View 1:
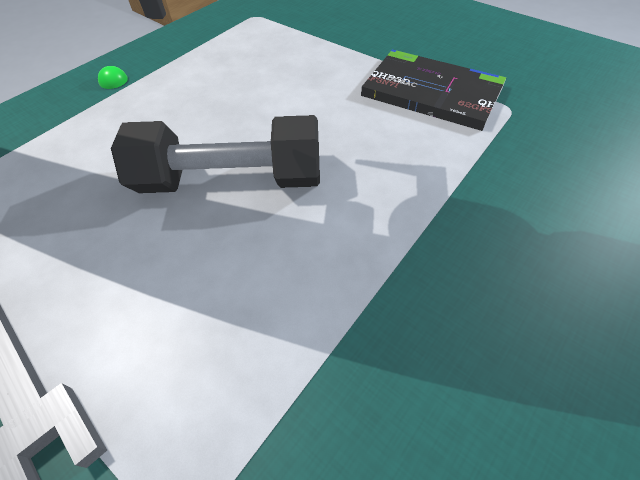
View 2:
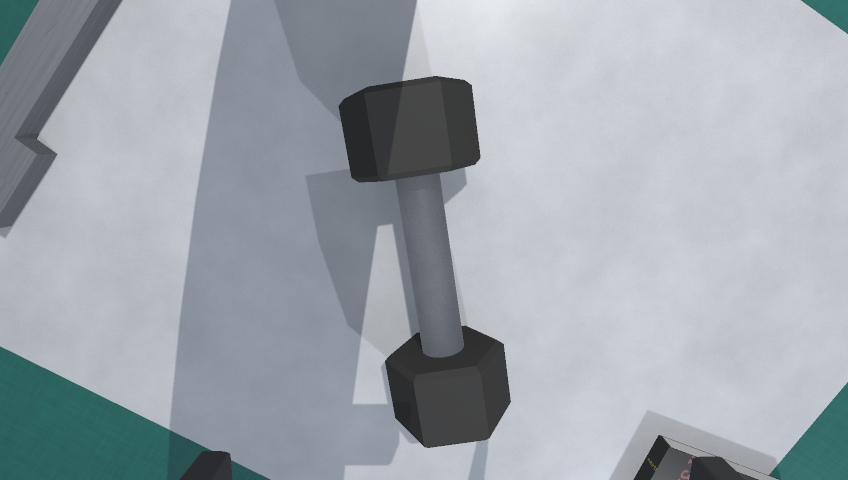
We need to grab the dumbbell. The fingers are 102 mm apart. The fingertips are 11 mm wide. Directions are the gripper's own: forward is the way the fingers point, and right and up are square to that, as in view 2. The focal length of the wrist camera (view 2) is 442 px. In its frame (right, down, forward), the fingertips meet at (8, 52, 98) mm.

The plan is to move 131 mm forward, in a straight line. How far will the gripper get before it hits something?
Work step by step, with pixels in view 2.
Path of the gripper's tip: (461, 472) to (439, 290)
Height above the table: 180 mm to 49 mm
Nothing is in the way.
Answer: All the way

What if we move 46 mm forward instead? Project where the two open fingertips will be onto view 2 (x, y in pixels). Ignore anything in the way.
(291, 368) and (605, 372)

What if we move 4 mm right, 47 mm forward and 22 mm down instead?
(307, 426) and (610, 429)
